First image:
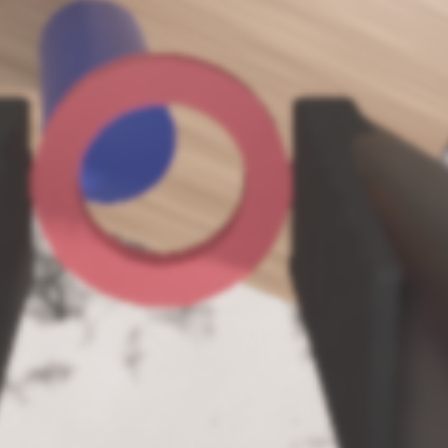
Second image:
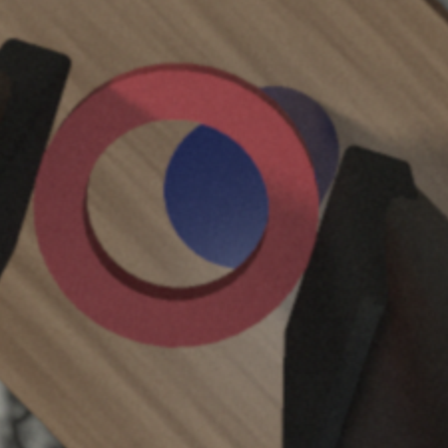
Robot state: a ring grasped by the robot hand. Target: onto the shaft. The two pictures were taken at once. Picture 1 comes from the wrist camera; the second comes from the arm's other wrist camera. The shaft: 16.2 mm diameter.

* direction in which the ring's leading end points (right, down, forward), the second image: [-0.01, -0.16, 0.99]
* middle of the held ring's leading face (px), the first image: [161, 173]
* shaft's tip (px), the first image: [110, 142]
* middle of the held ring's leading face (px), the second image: [178, 198]
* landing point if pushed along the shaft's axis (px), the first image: [150, 134]

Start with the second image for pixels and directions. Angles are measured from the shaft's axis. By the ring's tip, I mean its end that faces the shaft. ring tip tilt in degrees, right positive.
-5
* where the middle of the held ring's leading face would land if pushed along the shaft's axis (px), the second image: [194, 183]
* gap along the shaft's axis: 10.8 mm
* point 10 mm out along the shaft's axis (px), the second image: [228, 205]

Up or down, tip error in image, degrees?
Up 8°

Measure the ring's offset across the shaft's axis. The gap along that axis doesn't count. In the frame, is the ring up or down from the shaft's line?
It's up from the line in the frame.

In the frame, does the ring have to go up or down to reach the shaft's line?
It has to go down in the frame.
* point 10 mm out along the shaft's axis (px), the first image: [117, 179]
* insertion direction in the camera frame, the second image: [0.08, -0.02, 1.00]
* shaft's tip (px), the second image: [240, 191]
